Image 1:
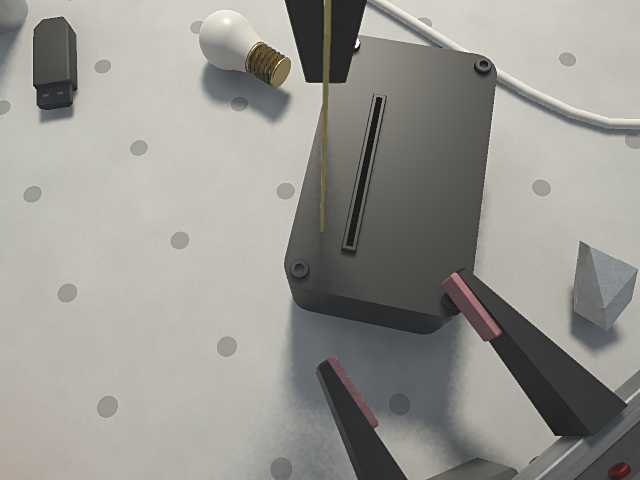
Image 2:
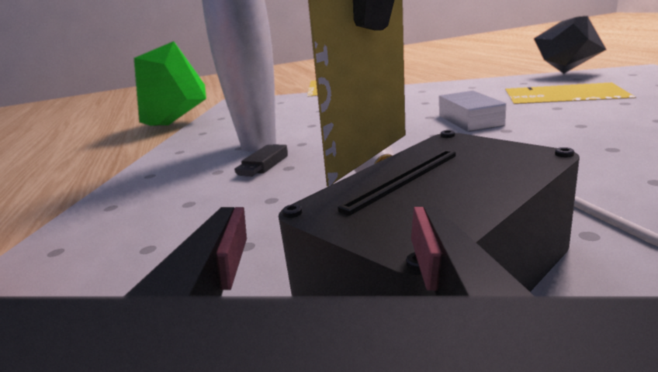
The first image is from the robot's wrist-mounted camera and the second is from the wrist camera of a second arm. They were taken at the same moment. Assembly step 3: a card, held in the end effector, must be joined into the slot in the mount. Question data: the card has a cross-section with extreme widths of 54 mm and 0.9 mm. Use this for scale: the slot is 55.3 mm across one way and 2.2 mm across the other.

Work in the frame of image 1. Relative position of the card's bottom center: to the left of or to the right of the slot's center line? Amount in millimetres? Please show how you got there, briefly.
Bottom at [322, 153], slot at [365, 167]
Gap along the axis ≈ 3.6 mm
Pushed straight in, it lands at [323, 159]
Its miss has a component of 42.7 px to the left
Scale that way ≈ 3.03 px/mm
Offset = 42.7 / 3.03 = 14.1 mm
Final answer: left, 14.1 mm
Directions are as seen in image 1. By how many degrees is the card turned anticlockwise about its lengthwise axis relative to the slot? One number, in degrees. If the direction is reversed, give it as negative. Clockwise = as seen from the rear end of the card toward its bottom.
11
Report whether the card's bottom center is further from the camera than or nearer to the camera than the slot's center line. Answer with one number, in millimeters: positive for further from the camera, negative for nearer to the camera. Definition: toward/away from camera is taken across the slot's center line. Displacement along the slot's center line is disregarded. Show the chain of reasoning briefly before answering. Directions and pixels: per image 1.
Image 1: bottom at [322, 153], slot at [365, 167]
Image 2: bottom at [370, 158], slot at [402, 175]
Let g be the gap along the axis, d the offset away from image 1's camera, and s the offset to the right in image 1
s ≈ -14.1 mm
In image 1 it looks 2.5 mm out along the axis: 0.46 g + 0.89 d + 0.08 s = 2.5
In image 2 it looks 6.8 mm out along the axis: 0.92 g + 0.33 d - 0.2 s = 6.8
Solving: g = 3.5 mm, d = 2.3 mm
Final answer: 2.3
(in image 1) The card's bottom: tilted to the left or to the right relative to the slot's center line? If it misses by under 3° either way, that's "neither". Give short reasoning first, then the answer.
Bottom at [322, 153]
50 mm back along its center line: [325, 48]
If it were straight, that would be at [321, 49]
The difference has a component of 4.4 px to the right
At about 4.32 px/mm, that's 4.4 / 4.32 = 1.0 mm
Its rear end leans asin(1.0 / 50) = 1° that way, so its bottom points to the left
Final answer: neither
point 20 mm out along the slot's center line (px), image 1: [370, 136]
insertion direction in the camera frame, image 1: [0.01, 0.32, 0.95]
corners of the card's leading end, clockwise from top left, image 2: [329, 184], [402, 136], [404, 136], [331, 185]
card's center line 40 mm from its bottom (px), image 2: [364, 41]
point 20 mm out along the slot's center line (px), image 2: [400, 118]
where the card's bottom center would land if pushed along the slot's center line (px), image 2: [371, 167]
